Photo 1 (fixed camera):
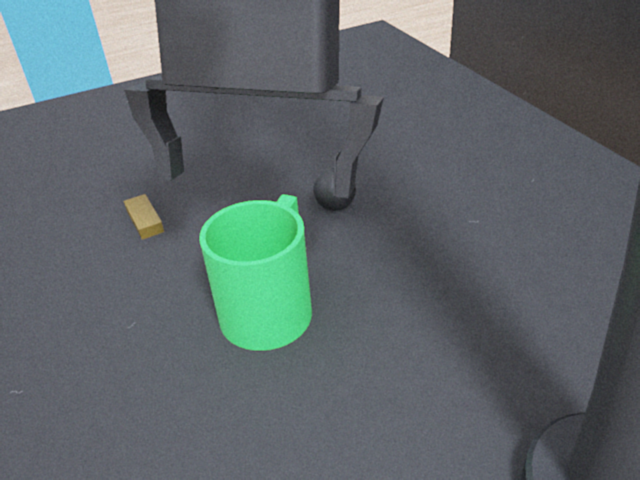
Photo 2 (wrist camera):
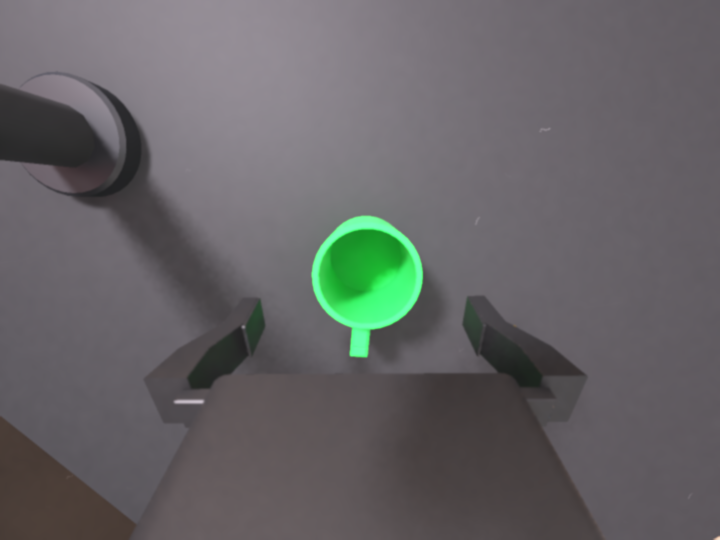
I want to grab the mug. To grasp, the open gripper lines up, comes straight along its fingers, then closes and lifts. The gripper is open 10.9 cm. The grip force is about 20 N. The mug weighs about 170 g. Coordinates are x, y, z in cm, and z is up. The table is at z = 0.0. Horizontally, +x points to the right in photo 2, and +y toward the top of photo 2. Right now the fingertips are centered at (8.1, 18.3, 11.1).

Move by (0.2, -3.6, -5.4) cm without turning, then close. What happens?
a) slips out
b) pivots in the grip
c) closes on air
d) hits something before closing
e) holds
e
